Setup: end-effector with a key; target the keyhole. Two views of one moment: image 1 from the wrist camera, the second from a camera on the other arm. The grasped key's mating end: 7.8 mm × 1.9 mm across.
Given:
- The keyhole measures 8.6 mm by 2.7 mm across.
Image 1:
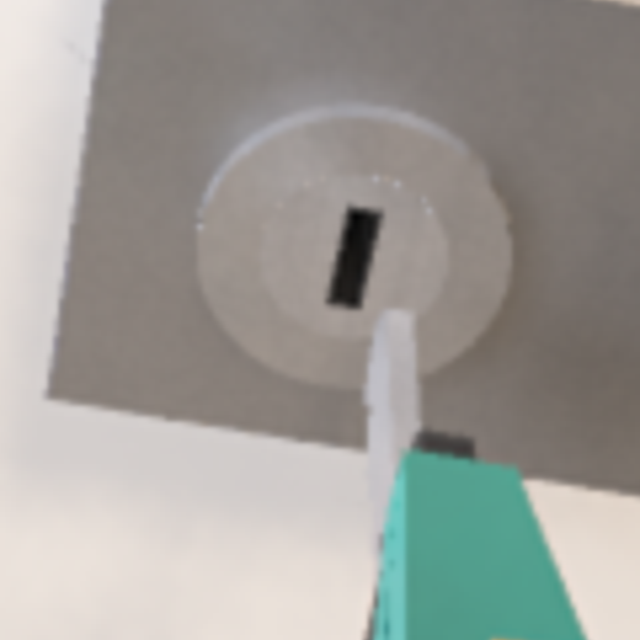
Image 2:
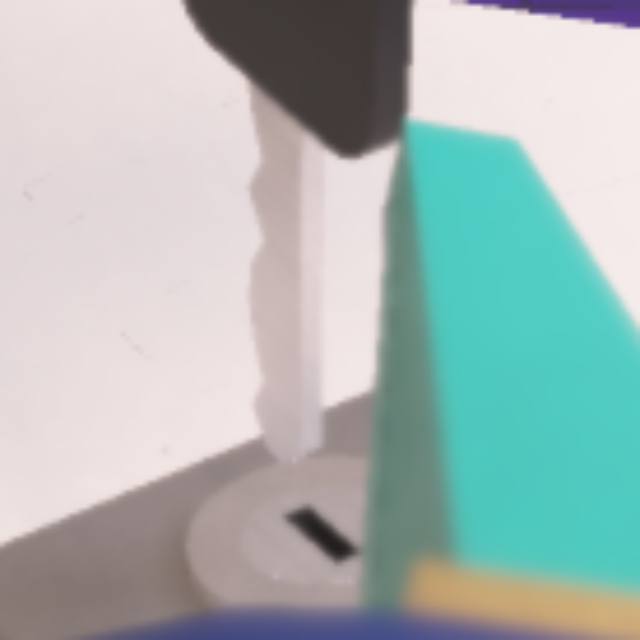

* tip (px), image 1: (386, 340)
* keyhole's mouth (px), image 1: (354, 258)
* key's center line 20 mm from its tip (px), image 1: (393, 480)
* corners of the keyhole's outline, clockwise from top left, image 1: (347, 204), (384, 211), (360, 310), (325, 304)
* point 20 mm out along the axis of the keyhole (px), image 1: (351, 419)
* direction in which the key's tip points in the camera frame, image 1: [-0.02, -0.58, 0.82]
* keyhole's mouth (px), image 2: (322, 534)
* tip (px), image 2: (285, 452)
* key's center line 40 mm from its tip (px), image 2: (284, 13)
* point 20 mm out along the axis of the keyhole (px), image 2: (305, 329)
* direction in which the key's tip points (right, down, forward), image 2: [-0.01, 0.70, 0.72]
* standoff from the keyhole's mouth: 9 mm
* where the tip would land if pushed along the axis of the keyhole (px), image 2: (293, 542)
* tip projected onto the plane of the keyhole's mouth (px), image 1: (386, 270)

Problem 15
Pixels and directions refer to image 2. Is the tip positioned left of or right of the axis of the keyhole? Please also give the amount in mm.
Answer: left, 2 mm

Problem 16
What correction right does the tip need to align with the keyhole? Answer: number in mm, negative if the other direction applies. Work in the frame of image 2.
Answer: 2

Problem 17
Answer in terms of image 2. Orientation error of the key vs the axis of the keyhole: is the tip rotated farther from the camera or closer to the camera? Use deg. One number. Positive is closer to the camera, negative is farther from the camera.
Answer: -6

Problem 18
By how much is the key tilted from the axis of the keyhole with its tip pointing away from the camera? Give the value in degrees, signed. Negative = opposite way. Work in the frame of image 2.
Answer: 6

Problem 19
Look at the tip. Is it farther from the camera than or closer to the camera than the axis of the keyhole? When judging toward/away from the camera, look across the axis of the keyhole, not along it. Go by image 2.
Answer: closer

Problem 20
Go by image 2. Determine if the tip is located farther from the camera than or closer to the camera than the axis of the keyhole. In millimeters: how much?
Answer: closer, 1 mm

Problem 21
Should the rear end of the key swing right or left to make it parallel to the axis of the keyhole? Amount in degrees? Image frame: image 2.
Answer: left, 4 degrees

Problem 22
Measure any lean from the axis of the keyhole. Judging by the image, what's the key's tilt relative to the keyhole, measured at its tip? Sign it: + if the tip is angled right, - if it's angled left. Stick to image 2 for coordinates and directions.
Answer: -4°
